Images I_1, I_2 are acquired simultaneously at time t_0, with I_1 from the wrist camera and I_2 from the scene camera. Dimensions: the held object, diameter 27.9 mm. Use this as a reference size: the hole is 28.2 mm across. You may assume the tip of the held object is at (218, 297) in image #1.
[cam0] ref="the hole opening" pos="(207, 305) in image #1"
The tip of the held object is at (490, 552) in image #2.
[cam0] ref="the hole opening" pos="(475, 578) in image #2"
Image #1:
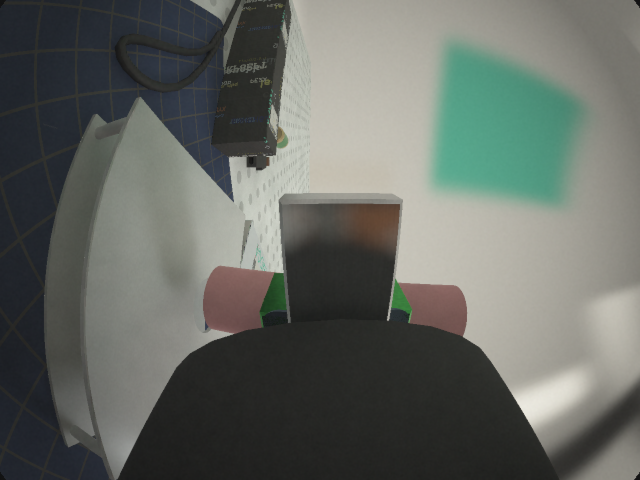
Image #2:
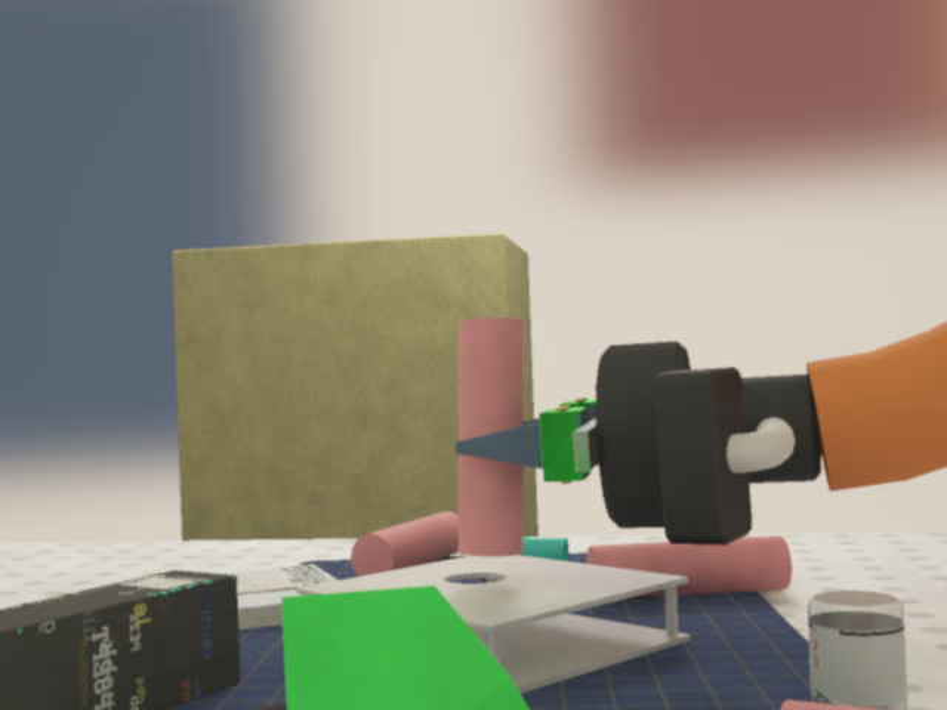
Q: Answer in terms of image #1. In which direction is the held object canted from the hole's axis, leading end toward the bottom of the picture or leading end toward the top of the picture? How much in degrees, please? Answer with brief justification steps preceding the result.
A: Leading end at (218, 297)
50 mm back along its center line: (335, 312)
If it were straight, that would be at (336, 306)
The difference has a component of 6.6 px toward the bottom of the picture
At about 2.47 px/mm, that's 6.6 / 2.47 = 2.7 mm
Its rear end leans asin(2.7 / 50) = 3° that way, so its leading end points toward the top of the picture
Answer: 3° up
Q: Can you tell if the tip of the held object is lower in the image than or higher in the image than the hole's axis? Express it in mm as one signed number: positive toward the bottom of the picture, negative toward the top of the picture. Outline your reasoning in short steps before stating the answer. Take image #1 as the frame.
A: Leading end at (218, 297), hole at (207, 305)
Gap along the axis ≈ 13.5 mm
Pushed straight in, it lands at (192, 294)
Its miss has a component of 9.2 px toward the top of the picture
Scale that way ≈ 2.08 px/mm
Offset = 9.2 / 2.08 = 4.4 mm
Answer: -4.4
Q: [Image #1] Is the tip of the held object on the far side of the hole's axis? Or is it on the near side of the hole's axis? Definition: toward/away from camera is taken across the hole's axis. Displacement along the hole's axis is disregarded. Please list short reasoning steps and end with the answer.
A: Image #1: leading end at (218, 297), hole at (207, 305)
Image #2: leading end at (490, 552), hole at (475, 578)
Let g be the gap along the axis, d the offset away from image #1's camera, and s the offset downward in image #1
s ≈ -4.5 mm
In image #1 it looks 4.6 mm out along the axis: 0.89 g + 0.45 d + 0.01 s = 4.6
In image #2 it looks 7.0 mm across the axis (right is positive): -0.64 d + 0.77 s = 7.0
Solving: g = 13.5 mm, d = -16.4 mm
Answer: Near side
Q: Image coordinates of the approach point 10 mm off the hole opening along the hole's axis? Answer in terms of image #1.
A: (224, 308)
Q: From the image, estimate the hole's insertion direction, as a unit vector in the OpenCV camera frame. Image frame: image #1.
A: [-1.00, -0.03, 0.03]
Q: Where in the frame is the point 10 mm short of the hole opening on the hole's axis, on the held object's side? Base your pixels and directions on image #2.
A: (474, 555)
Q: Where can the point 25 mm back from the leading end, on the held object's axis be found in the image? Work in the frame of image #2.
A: (490, 494)
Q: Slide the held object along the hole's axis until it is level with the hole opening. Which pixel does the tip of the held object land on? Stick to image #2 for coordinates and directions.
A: (491, 583)
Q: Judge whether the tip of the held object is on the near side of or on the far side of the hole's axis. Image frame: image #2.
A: Near side
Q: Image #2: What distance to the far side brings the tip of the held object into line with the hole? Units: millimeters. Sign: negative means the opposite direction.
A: 15.4
